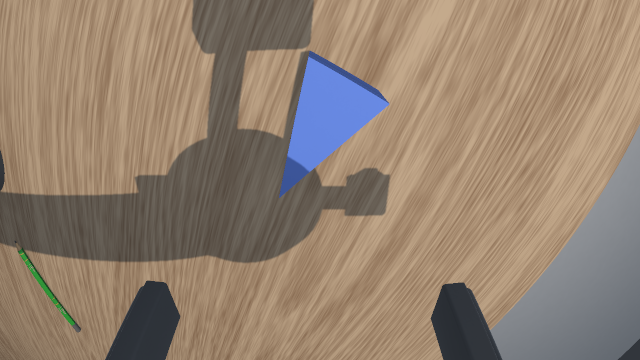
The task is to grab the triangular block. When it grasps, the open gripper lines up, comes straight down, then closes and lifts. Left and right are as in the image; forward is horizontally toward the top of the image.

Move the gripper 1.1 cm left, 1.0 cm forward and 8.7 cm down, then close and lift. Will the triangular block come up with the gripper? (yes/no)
yes

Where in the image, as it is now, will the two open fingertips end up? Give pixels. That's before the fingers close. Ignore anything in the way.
(206, 167) and (372, 167)

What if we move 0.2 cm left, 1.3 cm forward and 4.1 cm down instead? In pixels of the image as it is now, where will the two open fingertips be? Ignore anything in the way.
(194, 208) and (411, 208)

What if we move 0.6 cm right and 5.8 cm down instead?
(225, 211) and (414, 211)
